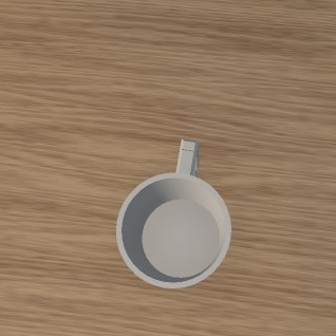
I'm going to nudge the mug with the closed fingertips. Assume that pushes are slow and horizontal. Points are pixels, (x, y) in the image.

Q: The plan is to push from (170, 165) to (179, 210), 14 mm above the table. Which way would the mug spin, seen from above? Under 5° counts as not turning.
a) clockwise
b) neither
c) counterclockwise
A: b
